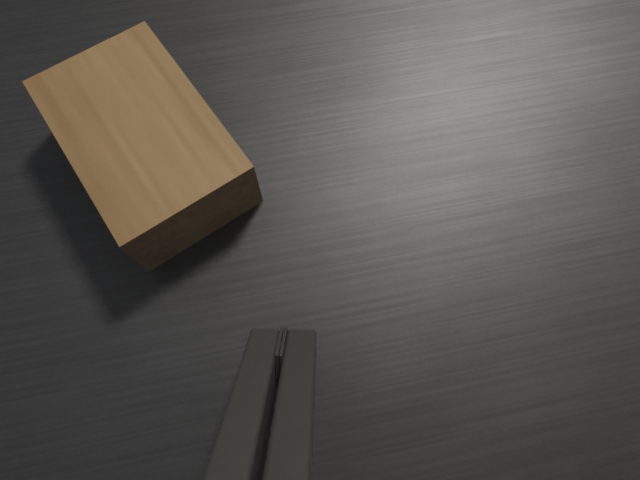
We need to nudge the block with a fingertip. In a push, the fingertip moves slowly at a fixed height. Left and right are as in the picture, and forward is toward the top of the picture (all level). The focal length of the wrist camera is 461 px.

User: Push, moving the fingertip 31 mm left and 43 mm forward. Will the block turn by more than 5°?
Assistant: No.

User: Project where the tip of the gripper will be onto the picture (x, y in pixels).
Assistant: [182, 198]
